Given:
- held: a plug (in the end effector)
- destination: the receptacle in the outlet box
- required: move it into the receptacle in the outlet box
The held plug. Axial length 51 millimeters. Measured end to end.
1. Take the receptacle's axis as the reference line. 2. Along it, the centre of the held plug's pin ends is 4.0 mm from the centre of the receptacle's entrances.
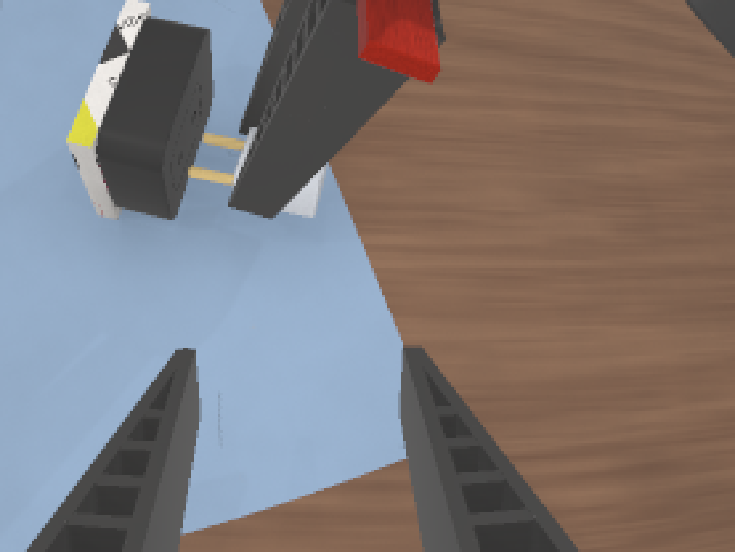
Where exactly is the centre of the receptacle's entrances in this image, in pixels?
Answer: (187, 137)
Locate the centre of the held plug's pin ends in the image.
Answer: (196, 154)
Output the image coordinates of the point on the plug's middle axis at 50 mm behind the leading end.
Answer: (319, 178)
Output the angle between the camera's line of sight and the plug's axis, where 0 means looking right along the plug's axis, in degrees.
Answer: 77 deg
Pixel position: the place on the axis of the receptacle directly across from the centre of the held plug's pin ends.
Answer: (197, 139)
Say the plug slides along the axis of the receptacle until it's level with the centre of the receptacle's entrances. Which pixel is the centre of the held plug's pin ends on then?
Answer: (187, 151)
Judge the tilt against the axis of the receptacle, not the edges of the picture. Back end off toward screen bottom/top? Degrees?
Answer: Toward screen top, 2°
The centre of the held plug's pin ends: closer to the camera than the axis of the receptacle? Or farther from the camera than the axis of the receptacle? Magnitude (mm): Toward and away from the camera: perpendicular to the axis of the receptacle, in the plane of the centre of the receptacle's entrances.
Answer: Unclear from this view: probably between 1.0 mm closer and 23.0 mm farther. I'd look again from closer, or from another side.
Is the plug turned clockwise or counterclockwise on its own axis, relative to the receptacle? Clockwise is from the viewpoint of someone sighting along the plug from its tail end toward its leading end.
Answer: clockwise
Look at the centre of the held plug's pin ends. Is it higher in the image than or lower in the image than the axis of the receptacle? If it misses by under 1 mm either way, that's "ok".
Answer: lower
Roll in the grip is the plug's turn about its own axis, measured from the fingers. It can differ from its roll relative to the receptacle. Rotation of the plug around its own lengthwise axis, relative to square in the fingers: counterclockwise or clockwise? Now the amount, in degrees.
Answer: 0 deg
